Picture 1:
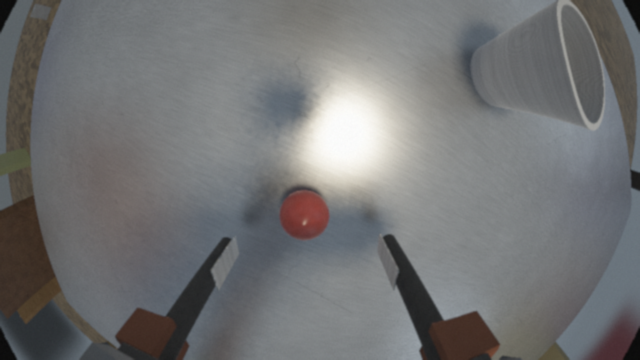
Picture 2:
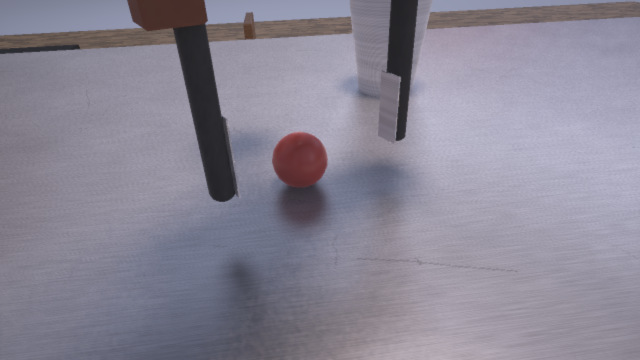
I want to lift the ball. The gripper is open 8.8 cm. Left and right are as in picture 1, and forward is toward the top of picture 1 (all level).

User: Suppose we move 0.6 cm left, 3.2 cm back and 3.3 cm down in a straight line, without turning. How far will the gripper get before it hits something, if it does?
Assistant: About 3.0 cm
